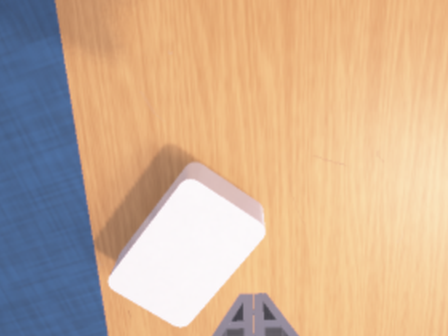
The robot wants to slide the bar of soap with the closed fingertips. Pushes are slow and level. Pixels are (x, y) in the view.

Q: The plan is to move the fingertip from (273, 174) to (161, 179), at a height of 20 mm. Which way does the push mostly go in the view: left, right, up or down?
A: left

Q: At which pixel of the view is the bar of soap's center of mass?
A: (187, 245)

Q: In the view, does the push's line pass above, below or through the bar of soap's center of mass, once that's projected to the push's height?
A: Above it

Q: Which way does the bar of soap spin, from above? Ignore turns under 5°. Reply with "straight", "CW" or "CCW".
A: CCW
